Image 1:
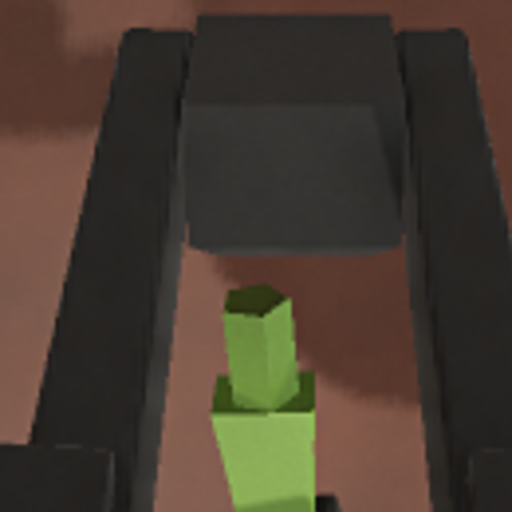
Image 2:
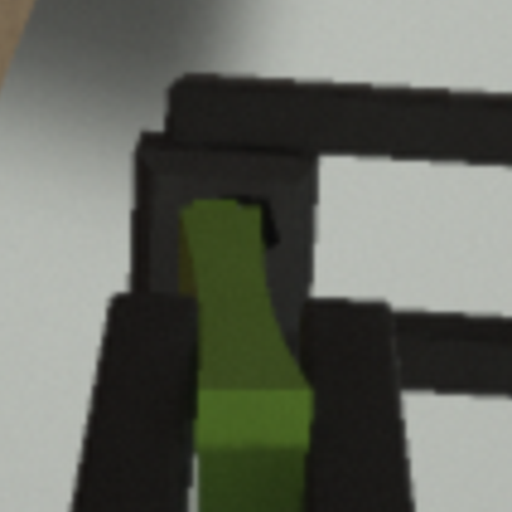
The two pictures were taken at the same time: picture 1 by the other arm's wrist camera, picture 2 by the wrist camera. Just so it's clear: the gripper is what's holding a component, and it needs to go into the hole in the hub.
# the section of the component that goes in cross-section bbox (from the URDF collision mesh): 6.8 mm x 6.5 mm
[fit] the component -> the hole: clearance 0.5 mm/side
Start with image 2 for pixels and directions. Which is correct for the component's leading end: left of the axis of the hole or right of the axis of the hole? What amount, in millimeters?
3 mm left
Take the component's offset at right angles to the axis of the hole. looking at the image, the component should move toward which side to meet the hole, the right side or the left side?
the right side
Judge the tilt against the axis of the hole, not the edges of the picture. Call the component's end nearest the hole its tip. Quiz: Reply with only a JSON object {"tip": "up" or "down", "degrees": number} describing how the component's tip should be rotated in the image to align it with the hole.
{"tip": "down", "degrees": 4.7}
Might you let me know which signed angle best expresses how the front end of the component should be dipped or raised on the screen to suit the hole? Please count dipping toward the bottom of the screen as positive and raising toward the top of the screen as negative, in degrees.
+4.7°
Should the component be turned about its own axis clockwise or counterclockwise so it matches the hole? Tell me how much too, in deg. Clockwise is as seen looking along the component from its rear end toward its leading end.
1.7° clockwise
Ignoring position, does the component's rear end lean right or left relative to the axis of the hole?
right
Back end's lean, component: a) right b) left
a
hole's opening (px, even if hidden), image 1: [274, 223]
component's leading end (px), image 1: [253, 300]
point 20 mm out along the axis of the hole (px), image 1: [276, 391]
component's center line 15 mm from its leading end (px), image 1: [267, 422]
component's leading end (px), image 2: [213, 227]
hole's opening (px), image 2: [242, 228]
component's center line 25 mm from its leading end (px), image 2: [227, 313]
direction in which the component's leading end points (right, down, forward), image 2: [-0.07, -0.19, 0.98]
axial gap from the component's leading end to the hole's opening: 11 mm
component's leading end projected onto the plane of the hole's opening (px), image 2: [215, 206]
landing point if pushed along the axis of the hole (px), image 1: [252, 206]
